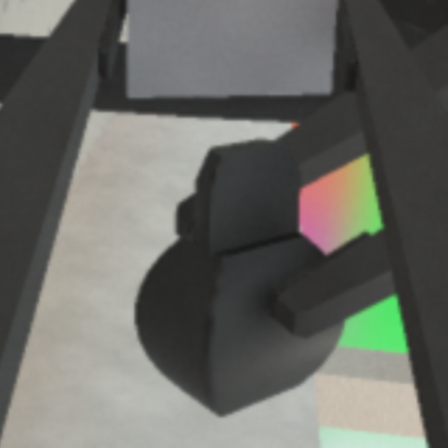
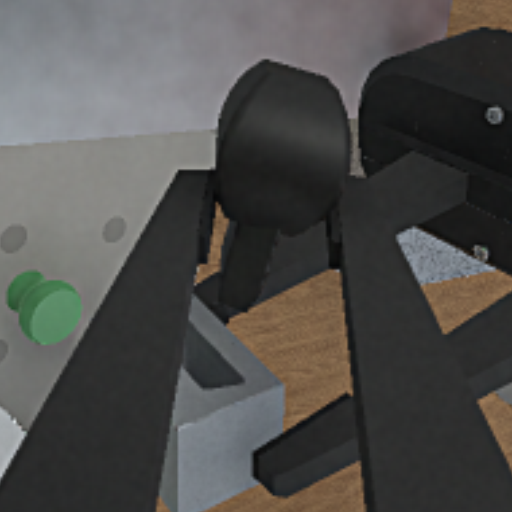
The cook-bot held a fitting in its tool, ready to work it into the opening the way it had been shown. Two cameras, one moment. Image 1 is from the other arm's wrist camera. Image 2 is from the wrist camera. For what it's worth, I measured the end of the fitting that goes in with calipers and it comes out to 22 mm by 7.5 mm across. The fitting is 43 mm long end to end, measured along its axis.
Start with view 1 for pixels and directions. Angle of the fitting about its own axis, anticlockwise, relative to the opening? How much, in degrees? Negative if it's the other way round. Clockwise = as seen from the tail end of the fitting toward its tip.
-34

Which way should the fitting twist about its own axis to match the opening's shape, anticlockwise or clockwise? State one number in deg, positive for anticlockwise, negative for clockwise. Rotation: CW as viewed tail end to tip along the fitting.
+34

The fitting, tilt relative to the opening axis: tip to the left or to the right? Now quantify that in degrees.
left, 1°

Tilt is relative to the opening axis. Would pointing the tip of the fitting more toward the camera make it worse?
No

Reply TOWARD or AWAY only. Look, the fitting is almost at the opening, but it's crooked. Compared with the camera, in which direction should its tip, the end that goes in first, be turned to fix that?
TOWARD

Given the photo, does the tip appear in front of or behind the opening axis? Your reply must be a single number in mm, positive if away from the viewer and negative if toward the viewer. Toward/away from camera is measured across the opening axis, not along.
-7

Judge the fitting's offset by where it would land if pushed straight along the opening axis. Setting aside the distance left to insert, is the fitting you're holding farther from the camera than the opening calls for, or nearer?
Nearer

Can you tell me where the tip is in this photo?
(245, 145)

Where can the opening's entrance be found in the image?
(240, 69)

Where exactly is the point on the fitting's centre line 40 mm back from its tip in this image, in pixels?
(240, 369)

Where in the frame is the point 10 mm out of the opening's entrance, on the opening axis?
(238, 116)

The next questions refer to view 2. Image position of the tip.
(232, 292)

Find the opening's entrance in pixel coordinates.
(196, 354)

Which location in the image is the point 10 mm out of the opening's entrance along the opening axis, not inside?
(196, 309)

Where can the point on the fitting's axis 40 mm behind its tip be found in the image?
(294, 89)

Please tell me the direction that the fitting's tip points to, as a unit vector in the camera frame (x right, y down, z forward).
[-0.28, 0.95, 0.14]

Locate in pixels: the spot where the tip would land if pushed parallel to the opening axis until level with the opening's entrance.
(231, 342)

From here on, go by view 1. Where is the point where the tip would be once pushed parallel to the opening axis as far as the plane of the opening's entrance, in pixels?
(247, 90)

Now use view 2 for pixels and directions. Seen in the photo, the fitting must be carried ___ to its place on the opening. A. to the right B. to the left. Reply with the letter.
B

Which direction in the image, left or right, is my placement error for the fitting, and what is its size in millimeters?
Right, 7 mm
